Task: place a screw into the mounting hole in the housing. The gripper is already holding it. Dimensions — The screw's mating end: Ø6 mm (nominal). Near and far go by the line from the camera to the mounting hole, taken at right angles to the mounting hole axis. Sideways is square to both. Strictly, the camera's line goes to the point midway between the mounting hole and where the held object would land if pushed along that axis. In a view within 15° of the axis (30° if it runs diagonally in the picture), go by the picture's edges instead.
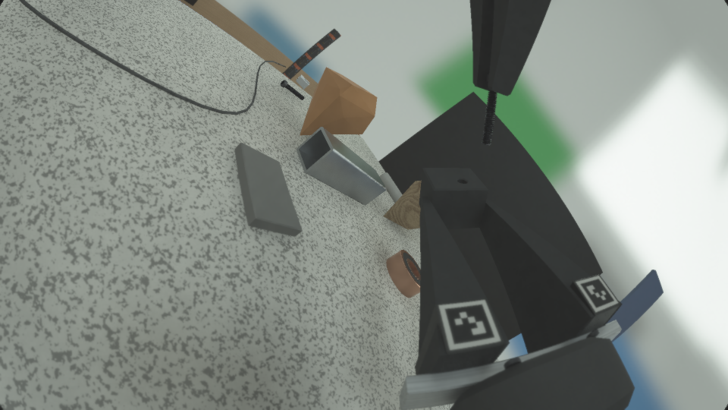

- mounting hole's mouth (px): [462, 180]
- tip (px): [486, 143]
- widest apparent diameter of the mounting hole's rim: 10 px
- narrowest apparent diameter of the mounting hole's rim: 4 px
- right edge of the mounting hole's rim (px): [467, 181]
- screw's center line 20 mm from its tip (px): [490, 110]
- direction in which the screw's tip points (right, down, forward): [0.02, 0.85, 0.52]
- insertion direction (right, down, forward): [0.02, 0.85, 0.52]
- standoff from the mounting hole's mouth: 24.0 mm
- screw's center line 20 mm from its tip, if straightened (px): [490, 110]
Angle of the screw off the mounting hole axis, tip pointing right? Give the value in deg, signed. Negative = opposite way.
0
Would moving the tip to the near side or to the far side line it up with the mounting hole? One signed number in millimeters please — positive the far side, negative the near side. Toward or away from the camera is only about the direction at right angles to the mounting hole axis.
-6.2
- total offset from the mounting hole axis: 12.2 mm
